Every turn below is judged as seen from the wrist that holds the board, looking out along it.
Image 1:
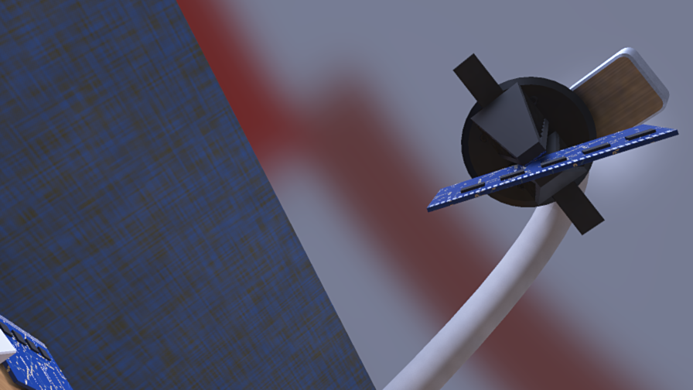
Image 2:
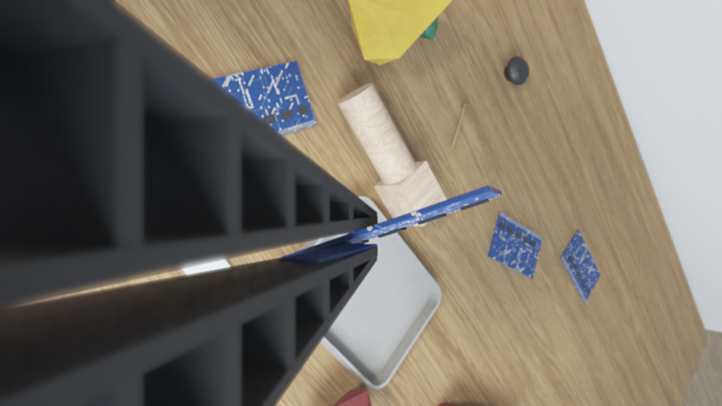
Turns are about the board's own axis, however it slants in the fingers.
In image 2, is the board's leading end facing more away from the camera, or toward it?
away
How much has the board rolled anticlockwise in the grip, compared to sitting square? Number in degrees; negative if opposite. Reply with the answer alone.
+19
